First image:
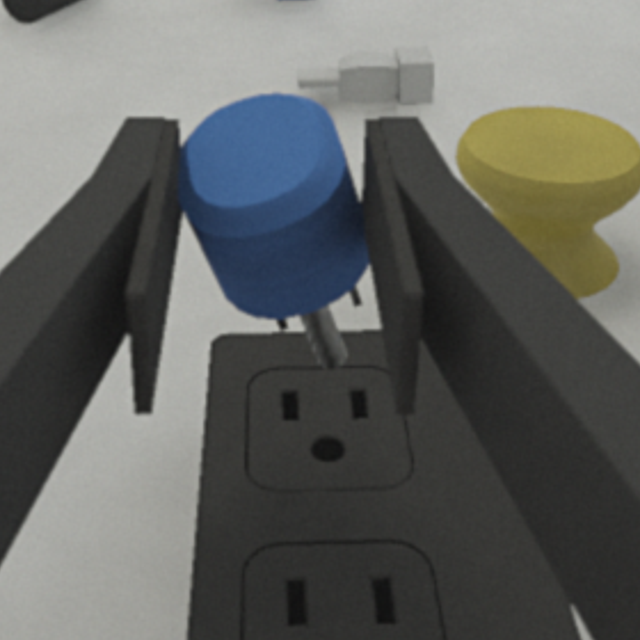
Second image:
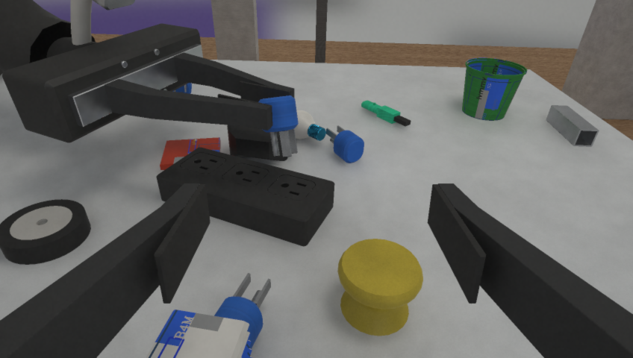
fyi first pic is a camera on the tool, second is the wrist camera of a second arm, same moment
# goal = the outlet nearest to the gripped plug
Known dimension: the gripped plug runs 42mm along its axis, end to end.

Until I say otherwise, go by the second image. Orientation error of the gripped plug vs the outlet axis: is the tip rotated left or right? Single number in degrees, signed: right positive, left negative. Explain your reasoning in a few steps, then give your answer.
Tip at [284, 155]
30 mm back along its center line: [278, 114]
If it were straight, that would be at [283, 117]
The difference has a component of 5.4 px left
At about 1.43 px/mm, that's 5.4 / 1.43 = 3.8 mm
Its upper end leans asin(3.8 / 30) = 7° that way, so its tip points right
So: +7
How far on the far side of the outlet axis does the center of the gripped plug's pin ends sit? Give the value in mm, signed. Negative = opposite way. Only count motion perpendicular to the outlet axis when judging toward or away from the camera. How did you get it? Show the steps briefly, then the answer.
The second image: tip at [284, 155], outlet at [291, 186]
The first image: tip at [324, 328], outlet at [325, 423]
Let g be the gap along the axis, d the offset away from the second image's camera, and s the offset to the right in the second image
s ≈ -5.4 mm
In the second image it looks 23.1 mm out along the axis: 0.83 g + 0.56 d + 0.01 s = 23.1
In the first image it looks -0.1 mm across the axis (right is positive): -0.86 d - 0.51 s = -0.1
Solving: g = 25.7 mm, d = 3.3 mm
So: +3.3
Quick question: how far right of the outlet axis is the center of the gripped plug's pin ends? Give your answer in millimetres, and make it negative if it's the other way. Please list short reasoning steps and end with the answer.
Tip at [284, 155], outlet at [291, 186]
Gap along the axis ≈ 25.7 mm
Pushed straight in, it lands at [284, 184]
Its miss has a component of 7.1 px left
Scale that way ≈ 1.31 px/mm
Offset = 7.1 / 1.31 = 5.4 mm
So: -5.4
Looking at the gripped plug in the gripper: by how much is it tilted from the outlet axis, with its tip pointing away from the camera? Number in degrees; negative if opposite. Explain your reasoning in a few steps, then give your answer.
If it were straight, the gripped plug would be seen about 61° from end-on
It's seen about 81° from end-on
Its upper end leans 81 - 61 = 20° away from the camera, so its tip points toward the camera
So: -20
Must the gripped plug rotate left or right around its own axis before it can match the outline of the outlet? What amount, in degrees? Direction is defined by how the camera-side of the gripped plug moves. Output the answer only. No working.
left, 8°
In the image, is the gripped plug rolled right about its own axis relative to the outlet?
yes
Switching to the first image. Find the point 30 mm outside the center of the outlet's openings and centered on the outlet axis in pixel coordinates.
[324, 283]
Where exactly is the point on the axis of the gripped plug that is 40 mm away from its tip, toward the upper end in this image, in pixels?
[256, 157]
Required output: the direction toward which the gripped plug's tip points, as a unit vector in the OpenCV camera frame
[0.27, 0.73, 0.63]
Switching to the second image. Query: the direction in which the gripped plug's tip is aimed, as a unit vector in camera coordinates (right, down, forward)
[0.12, 0.97, 0.23]
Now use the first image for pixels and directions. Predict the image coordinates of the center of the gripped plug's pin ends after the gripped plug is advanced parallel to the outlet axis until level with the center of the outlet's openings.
[325, 449]
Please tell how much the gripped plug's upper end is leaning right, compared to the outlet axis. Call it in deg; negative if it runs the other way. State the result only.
-13
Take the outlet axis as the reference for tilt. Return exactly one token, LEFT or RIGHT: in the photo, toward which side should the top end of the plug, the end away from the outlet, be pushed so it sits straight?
RIGHT
